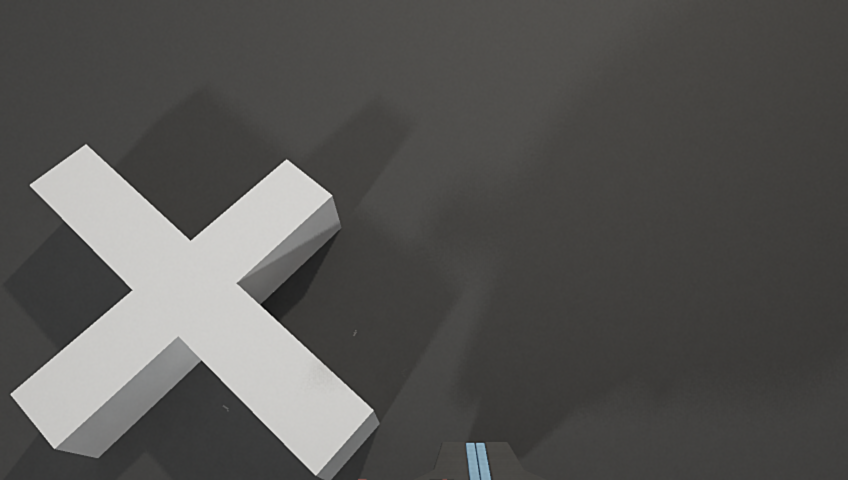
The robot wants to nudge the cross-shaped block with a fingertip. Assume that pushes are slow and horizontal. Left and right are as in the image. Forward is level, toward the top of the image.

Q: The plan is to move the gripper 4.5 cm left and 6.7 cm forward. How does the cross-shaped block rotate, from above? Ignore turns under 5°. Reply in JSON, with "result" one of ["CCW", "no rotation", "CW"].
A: {"result": "CCW"}

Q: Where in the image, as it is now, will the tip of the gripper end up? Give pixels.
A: (297, 203)
